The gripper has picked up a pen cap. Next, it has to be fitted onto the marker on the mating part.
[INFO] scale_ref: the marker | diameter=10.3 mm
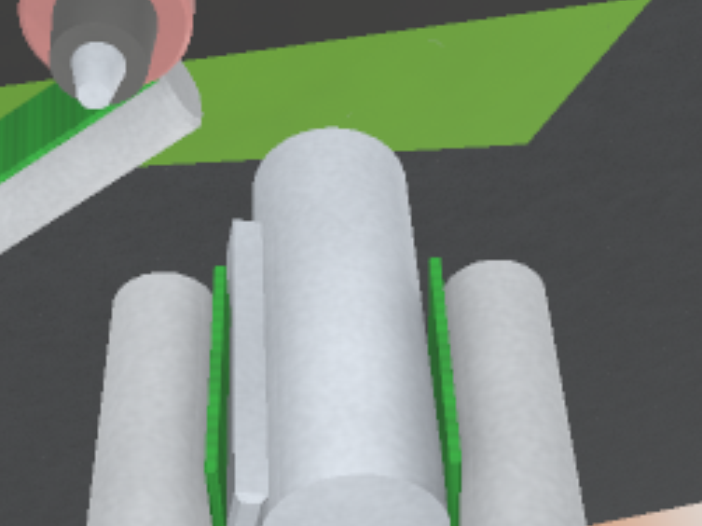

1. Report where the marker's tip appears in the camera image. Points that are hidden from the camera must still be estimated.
(94, 95)

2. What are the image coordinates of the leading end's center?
(329, 187)

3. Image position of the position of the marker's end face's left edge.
(77, 94)

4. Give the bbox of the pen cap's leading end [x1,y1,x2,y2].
[253, 125, 405, 245]

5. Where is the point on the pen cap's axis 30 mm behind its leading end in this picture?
(347, 430)

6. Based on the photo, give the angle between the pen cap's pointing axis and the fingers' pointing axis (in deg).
2°

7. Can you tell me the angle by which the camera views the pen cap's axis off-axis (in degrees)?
39°

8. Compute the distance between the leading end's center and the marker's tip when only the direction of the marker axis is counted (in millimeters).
6.7 mm

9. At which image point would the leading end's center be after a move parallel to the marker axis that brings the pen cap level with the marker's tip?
(328, 143)

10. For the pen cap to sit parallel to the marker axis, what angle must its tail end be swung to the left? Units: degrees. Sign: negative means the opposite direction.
2

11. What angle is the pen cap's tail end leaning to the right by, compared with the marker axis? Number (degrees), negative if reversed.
2

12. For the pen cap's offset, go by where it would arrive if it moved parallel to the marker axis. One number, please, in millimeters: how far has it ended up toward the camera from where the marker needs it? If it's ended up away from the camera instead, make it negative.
-3.5 mm
